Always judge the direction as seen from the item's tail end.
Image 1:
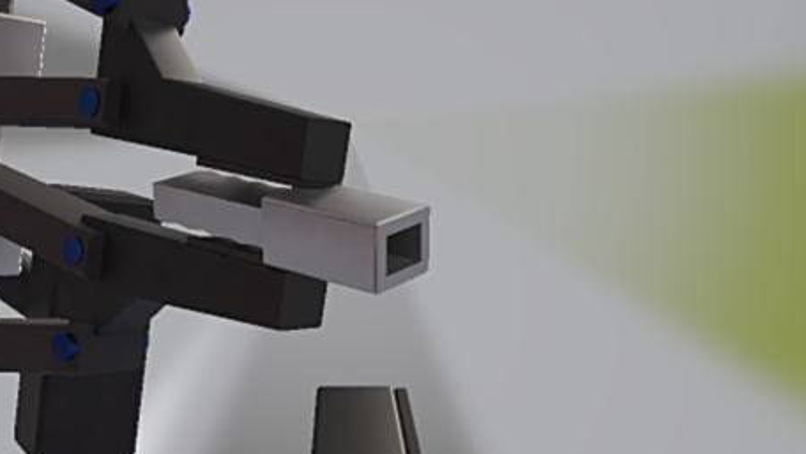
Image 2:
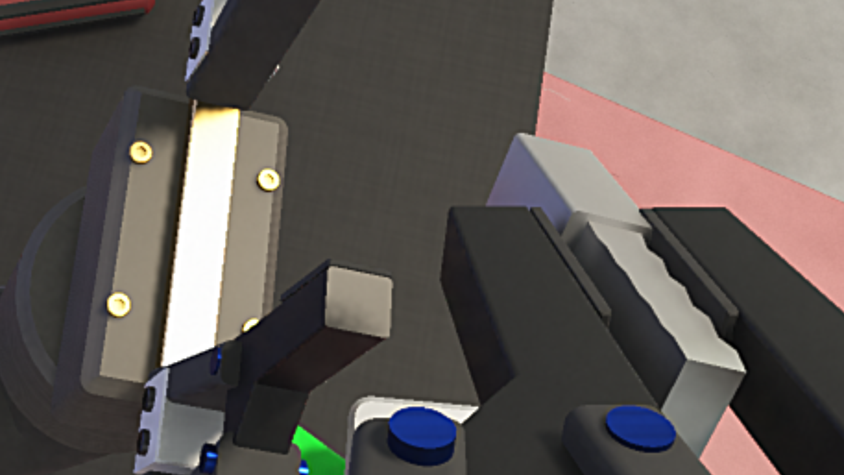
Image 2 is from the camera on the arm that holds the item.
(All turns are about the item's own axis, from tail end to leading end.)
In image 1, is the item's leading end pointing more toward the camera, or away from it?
Toward
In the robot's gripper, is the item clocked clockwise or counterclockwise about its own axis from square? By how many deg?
Clockwise, 14°
